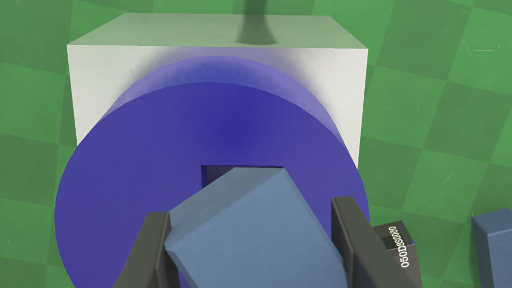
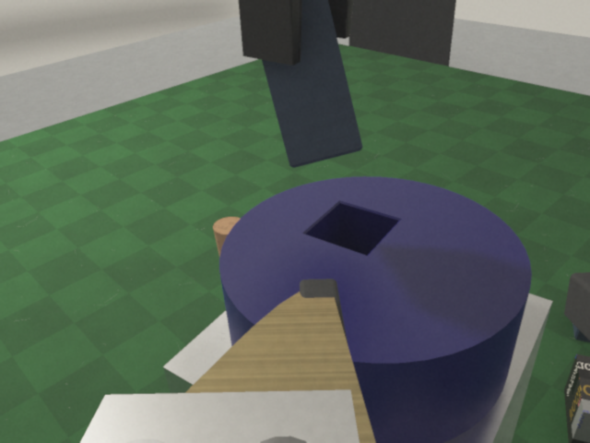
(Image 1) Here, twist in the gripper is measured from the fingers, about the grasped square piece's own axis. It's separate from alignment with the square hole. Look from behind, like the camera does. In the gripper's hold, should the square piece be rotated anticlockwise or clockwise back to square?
It should be rotated clockwise by 28.7 degrees.
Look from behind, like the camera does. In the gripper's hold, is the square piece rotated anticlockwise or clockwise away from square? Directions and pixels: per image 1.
It's rotated anticlockwise by 28.7 degrees.
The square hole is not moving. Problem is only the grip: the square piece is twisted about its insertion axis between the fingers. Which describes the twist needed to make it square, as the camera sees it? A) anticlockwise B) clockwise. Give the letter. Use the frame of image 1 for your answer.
B
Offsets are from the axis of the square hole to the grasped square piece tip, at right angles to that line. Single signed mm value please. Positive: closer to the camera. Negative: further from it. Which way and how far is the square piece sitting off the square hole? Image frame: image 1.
8.0
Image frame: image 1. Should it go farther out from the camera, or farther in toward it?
Farther out from the camera, 8.0 mm.
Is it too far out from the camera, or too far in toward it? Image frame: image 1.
Too far in toward the camera, 8.0 mm.
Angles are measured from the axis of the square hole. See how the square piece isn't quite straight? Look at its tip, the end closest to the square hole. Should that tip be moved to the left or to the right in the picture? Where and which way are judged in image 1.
Right
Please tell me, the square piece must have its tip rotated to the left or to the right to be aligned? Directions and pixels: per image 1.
To the right.
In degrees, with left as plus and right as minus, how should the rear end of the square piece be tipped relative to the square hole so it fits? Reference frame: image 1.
+9.3°
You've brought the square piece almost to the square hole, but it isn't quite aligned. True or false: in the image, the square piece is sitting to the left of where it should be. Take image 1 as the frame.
True
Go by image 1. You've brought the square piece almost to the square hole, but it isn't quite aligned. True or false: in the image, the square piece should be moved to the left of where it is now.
False
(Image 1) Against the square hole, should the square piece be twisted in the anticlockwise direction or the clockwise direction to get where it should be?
clockwise
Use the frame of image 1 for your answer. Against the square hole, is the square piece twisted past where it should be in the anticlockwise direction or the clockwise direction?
anticlockwise
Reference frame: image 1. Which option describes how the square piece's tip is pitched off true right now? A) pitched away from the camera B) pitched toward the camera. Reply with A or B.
A
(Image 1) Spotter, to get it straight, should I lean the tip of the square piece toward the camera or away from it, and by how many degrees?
Toward the camera, 23.3°
